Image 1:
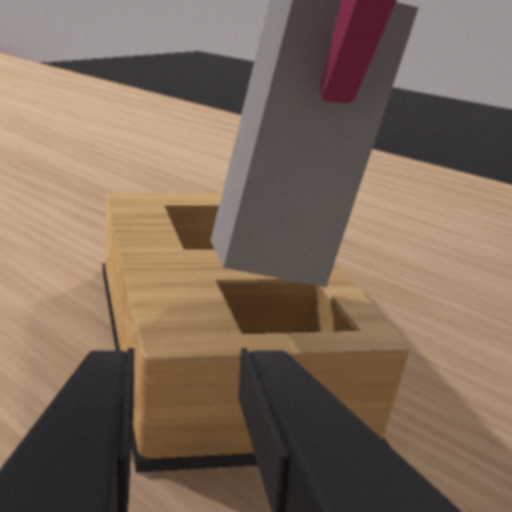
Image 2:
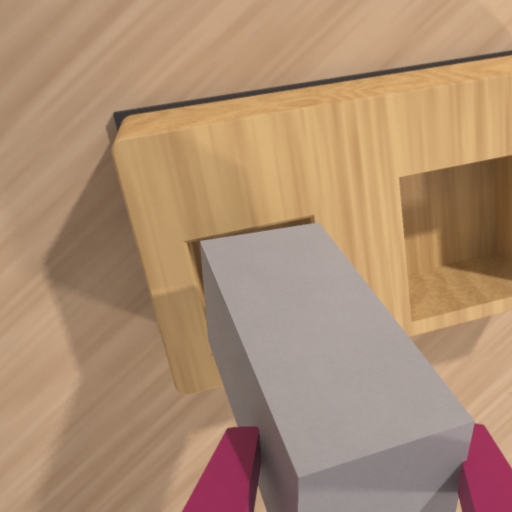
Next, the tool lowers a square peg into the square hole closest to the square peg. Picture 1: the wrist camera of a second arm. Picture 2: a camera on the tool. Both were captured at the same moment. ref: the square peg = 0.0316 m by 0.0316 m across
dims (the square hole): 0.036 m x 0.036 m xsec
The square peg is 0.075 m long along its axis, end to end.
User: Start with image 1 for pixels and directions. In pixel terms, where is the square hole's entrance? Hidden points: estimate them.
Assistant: [283, 303]
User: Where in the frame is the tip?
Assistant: [265, 262]
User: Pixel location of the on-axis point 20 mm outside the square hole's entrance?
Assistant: [292, 247]
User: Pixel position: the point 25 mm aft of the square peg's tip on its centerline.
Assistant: [287, 183]
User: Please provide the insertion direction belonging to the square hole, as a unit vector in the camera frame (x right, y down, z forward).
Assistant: [-0.04, 0.84, 0.54]
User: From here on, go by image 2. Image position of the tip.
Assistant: [262, 282]
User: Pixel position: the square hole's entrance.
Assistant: [261, 286]
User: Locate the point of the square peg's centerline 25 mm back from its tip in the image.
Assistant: [292, 338]
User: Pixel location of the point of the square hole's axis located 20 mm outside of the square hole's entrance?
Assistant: [271, 317]
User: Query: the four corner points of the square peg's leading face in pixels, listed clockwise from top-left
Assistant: [199, 241], [319, 222], [316, 317], [208, 340]
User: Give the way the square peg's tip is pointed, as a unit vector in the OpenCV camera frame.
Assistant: [-0.40, -0.47, 0.79]
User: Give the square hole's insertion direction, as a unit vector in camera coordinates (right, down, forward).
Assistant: [-0.28, -0.34, 0.90]
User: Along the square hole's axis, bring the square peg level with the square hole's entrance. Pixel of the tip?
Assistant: [255, 261]
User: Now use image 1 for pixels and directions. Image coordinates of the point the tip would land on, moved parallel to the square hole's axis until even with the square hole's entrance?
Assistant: [258, 304]
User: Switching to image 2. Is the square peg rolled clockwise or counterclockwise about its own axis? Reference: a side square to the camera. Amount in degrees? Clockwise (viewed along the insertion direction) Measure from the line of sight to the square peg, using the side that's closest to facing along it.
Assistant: 22 degrees clockwise
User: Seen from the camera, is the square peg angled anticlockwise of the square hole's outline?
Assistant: No
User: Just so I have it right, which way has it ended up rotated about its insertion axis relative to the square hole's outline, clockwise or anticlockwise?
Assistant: Clockwise
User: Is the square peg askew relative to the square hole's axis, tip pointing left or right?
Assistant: Left
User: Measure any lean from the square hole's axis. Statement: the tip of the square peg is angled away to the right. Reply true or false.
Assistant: false
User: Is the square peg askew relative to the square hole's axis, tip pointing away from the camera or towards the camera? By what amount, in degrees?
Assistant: 11 degrees towards
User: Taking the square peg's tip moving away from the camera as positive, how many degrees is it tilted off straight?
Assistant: -11°
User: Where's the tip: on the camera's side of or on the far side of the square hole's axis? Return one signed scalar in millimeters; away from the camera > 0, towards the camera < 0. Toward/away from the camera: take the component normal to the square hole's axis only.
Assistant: -8.3
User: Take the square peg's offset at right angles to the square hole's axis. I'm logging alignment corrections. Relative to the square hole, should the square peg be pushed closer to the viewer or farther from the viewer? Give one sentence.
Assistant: It should be pushed farther from the viewer.
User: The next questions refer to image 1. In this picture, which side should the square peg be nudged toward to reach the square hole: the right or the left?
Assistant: It should be nudged toward the right.
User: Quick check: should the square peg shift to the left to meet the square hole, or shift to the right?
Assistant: It should shift to the right.
